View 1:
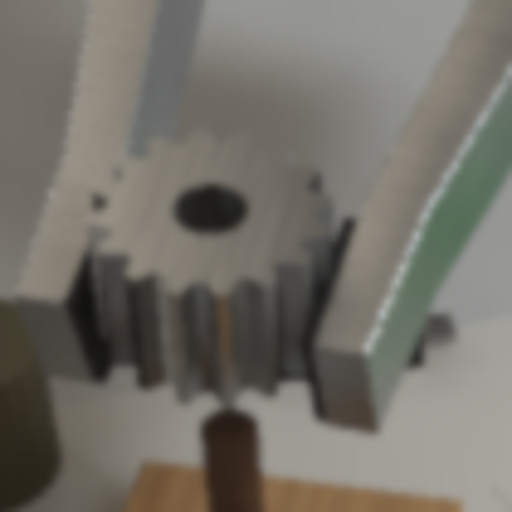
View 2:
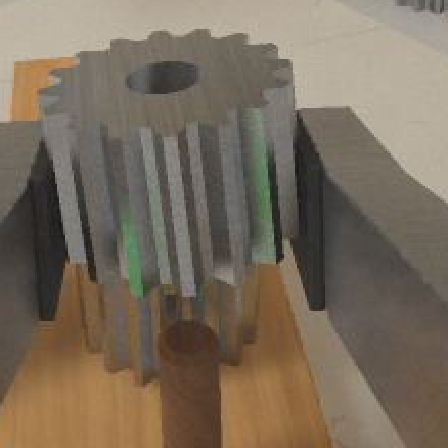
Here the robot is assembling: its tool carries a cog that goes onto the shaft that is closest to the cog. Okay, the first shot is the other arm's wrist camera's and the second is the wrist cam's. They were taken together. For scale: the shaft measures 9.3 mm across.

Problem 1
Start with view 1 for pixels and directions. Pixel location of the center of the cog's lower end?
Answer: (217, 322)

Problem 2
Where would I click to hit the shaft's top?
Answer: (228, 422)

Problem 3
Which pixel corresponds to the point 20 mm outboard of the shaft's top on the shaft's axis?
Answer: (220, 320)

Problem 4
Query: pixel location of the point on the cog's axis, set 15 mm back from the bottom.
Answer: (213, 248)

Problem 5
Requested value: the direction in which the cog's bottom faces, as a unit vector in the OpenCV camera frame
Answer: [-0.03, 0.58, 0.82]

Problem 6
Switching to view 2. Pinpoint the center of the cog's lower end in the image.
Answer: (181, 221)

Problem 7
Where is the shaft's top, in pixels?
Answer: (187, 337)

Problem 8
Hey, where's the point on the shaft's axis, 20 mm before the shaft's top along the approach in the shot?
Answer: (182, 229)

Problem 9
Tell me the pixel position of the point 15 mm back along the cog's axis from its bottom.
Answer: (169, 125)

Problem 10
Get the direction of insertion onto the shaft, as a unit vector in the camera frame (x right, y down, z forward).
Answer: [0.06, 0.91, 0.42]

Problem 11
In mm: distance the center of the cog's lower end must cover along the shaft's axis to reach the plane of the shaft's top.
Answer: 20.4 mm

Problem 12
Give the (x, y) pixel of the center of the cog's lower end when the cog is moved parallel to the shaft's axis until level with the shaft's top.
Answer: (186, 331)

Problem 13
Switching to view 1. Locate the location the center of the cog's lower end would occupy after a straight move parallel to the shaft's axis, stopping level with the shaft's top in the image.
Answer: (226, 426)

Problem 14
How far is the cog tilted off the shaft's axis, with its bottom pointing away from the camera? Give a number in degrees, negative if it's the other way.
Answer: 8

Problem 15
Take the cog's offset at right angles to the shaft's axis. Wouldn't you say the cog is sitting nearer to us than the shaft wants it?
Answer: Yes

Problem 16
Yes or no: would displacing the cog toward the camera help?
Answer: No
